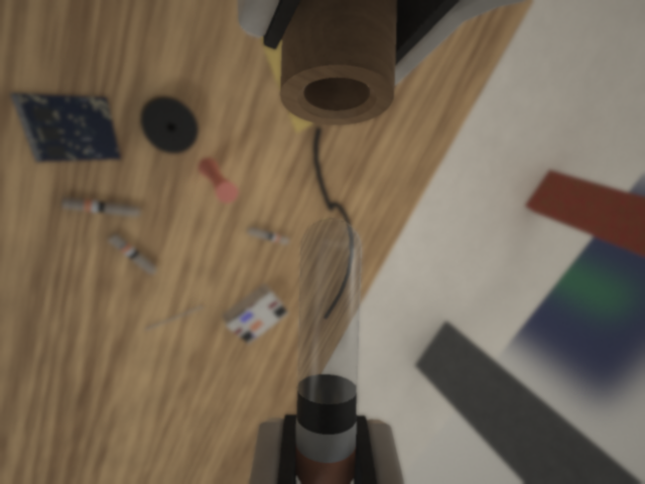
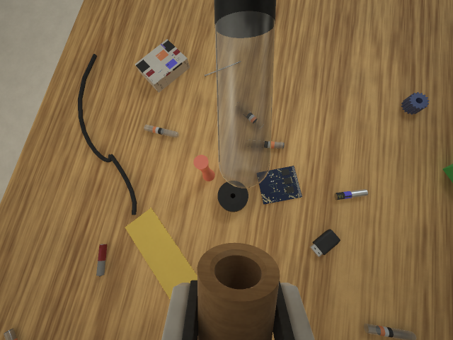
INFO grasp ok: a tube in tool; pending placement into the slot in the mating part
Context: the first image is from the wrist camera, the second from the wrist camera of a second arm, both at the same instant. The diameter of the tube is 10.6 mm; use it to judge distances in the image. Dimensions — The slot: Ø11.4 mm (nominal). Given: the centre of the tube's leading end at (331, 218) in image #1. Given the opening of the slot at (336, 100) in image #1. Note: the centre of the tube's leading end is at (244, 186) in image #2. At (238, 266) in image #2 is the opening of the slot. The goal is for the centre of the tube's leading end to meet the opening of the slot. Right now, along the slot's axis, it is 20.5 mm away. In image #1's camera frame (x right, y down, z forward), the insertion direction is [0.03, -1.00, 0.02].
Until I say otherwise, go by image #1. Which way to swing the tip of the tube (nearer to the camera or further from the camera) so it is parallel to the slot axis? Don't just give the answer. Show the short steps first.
If it were straight, the tube would be seen about 82° from end-on
It's seen about 87° from end-on
Its tail end leans 87 - 82 = 5° further from the camera, so its tip points nearer to the camera
Answer: further
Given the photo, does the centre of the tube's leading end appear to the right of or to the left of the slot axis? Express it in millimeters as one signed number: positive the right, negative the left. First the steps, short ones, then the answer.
Tip at (331, 218), slot at (336, 100)
Gap along the axis ≈ 20.5 mm
Pushed straight in, it lands at (334, 100)
Its miss has a component of 1.6 px to the left
Scale that way ≈ 5.77 px/mm
Offset = 1.6 / 5.77 = 0.3 mm
Answer: -0.3
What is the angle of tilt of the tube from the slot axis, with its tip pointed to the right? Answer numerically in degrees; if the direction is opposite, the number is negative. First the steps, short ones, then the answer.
Tip at (331, 218)
30 mm back along its center line: (327, 388)
If it were straight, that would be at (326, 395)
The difference has a component of 0.1 px to the right
At about 5.78 px/mm, that's 0.1 / 5.78 = 0.0 mm
Its tail end leans asin(0.0 / 30) = 0° that way
Answer: 0
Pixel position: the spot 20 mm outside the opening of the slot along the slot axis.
(333, 215)
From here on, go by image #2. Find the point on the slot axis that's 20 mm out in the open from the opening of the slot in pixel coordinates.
(242, 189)
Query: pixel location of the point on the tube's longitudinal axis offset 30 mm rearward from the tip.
(244, 25)
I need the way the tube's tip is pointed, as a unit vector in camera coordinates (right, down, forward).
[0.02, 0.97, 0.24]
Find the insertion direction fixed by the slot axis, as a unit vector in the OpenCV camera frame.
[-0.03, 0.95, 0.30]
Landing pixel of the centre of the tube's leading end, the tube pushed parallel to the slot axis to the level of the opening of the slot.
(239, 266)
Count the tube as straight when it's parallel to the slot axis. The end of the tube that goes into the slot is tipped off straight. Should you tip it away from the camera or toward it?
away
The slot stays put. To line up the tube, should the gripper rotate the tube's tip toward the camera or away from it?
Rotate the tip 4° away from the camera.
